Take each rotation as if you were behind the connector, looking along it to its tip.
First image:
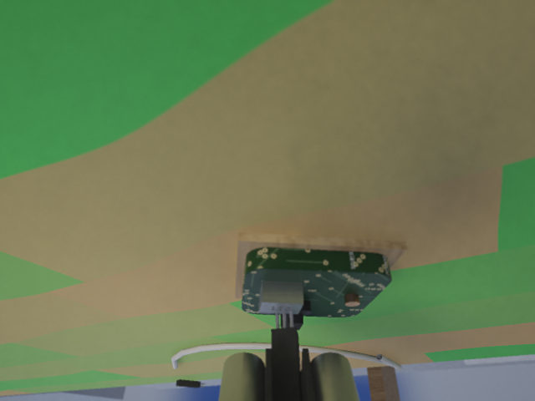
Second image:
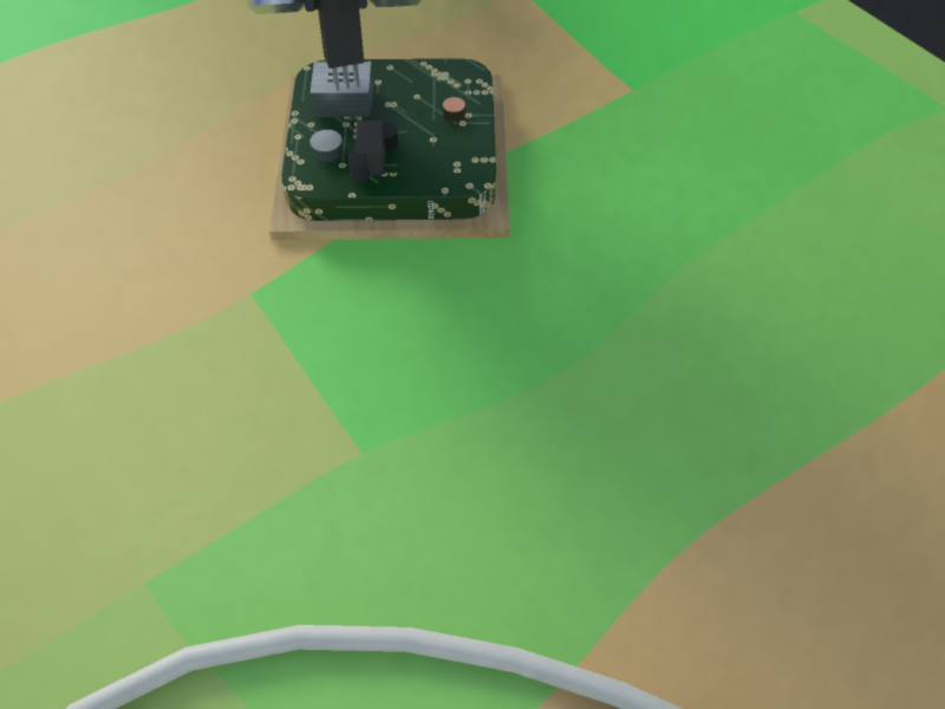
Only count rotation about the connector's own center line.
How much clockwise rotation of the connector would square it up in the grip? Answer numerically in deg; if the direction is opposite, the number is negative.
12
